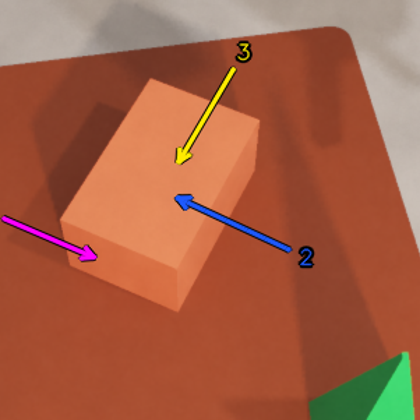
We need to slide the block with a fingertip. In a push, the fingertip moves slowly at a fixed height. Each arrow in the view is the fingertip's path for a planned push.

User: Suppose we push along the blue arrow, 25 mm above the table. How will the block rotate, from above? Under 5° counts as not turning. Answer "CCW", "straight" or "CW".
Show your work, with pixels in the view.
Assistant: The push goes from (289, 249) to (178, 198).
In the view, it goes mostly left.
The center of mass is at (164, 193).
The push's line passes through the center of mass.
Pushing left, through the center of mass, slides it with almost no turn.
Answer: straight
